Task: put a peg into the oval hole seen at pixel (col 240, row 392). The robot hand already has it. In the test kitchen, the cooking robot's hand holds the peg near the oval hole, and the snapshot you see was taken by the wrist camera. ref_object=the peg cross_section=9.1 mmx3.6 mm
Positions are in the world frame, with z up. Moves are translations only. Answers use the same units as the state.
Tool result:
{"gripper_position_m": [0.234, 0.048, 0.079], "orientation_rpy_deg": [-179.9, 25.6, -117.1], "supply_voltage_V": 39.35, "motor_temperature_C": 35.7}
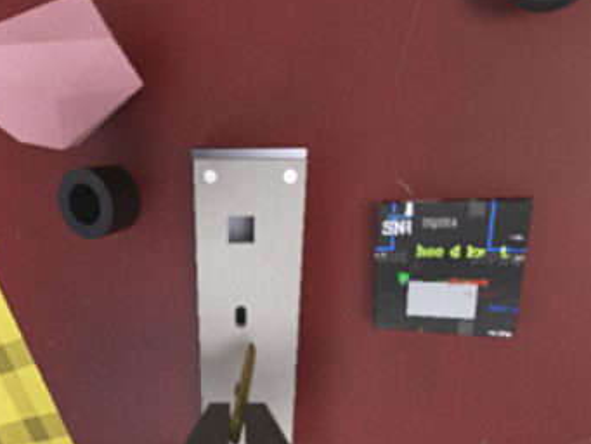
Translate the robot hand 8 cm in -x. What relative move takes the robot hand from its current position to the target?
[-0.080, 0.000, 0.000]
